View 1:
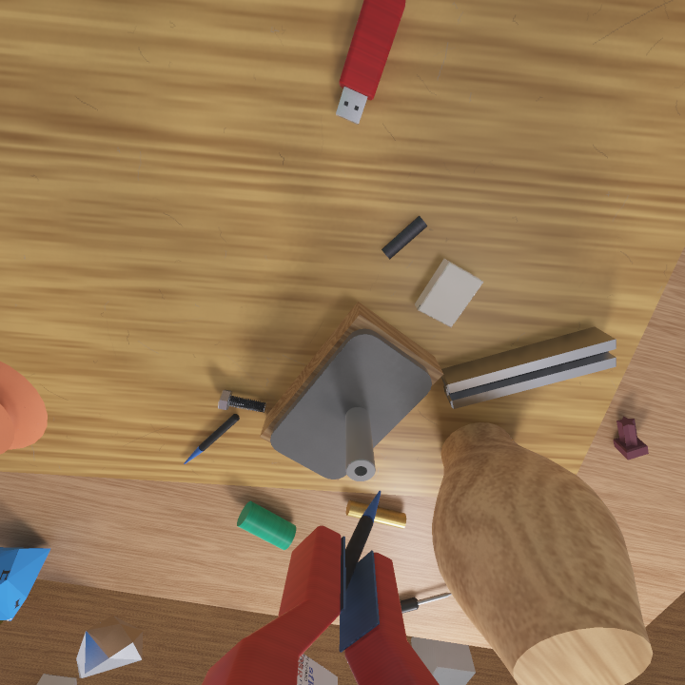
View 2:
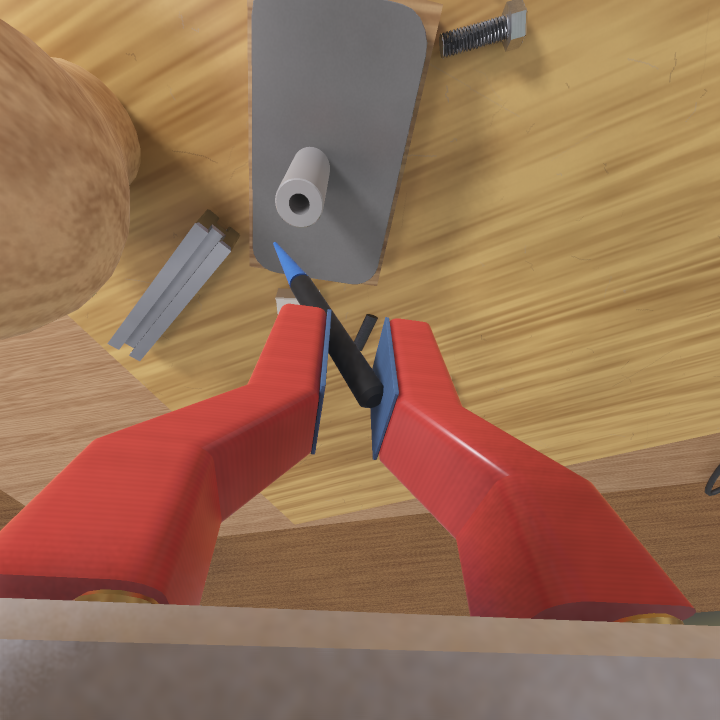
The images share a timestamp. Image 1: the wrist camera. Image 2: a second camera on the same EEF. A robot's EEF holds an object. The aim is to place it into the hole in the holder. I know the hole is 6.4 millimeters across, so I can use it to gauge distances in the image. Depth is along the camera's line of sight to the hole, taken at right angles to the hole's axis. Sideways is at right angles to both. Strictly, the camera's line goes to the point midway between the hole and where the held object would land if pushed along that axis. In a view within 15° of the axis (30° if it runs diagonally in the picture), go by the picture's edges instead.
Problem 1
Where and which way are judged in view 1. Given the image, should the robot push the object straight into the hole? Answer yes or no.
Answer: No. Tilt the object's tail end 18° right and 18° away from the camera, pivoting on its tip. Shift the object 8 mm left and 2 mm away from the camera. Then slide it straight in.

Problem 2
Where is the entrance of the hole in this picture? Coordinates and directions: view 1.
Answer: (360, 471)

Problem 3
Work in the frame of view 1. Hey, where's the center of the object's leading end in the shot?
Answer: (380, 491)

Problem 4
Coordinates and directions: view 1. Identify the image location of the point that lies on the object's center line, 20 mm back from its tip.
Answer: (368, 518)

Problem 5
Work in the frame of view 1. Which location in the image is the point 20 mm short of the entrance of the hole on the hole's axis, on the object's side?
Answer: (362, 504)

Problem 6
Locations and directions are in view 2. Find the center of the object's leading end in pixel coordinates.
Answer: (275, 243)

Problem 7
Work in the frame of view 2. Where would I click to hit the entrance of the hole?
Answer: (299, 204)

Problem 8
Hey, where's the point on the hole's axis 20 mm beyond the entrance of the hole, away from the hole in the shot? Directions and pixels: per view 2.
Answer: (291, 229)

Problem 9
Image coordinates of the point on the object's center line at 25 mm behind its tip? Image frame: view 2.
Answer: (304, 289)

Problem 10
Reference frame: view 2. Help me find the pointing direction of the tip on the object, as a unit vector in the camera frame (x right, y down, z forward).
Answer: [-0.43, -0.64, 0.63]

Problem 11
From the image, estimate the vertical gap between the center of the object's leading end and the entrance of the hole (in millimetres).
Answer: 15

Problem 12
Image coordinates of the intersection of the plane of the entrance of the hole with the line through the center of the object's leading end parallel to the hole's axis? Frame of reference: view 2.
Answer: (282, 224)

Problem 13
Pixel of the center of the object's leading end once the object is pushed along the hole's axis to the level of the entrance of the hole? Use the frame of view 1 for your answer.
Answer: (377, 466)

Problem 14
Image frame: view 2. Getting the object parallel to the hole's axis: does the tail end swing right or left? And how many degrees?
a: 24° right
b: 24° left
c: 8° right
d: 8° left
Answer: b

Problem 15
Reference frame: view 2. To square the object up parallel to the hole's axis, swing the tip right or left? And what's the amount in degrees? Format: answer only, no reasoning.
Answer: 24° right
